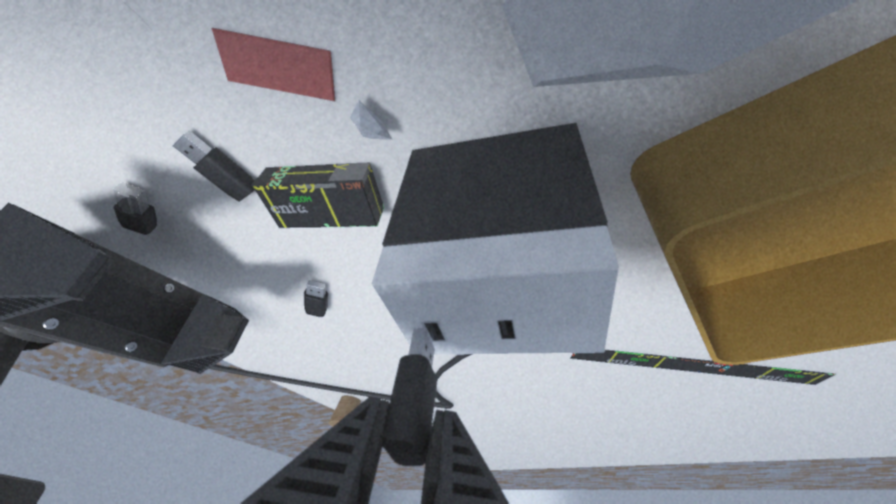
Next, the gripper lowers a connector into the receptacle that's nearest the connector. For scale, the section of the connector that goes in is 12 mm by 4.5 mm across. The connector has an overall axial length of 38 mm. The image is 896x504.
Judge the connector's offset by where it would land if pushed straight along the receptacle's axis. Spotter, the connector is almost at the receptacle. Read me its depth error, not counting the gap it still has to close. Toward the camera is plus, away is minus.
+1.3 mm
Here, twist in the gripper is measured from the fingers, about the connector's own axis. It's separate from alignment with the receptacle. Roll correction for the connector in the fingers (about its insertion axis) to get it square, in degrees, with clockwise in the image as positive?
23.2°
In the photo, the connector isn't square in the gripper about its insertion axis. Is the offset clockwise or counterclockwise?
Counterclockwise
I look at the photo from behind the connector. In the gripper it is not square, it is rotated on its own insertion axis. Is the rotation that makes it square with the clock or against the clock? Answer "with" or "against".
with
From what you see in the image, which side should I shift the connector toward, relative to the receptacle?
The right
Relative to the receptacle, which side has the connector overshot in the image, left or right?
Left
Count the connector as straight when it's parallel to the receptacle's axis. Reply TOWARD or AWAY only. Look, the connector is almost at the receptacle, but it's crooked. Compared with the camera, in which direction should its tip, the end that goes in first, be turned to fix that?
TOWARD
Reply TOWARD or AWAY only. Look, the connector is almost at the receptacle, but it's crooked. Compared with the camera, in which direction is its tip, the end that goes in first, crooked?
AWAY
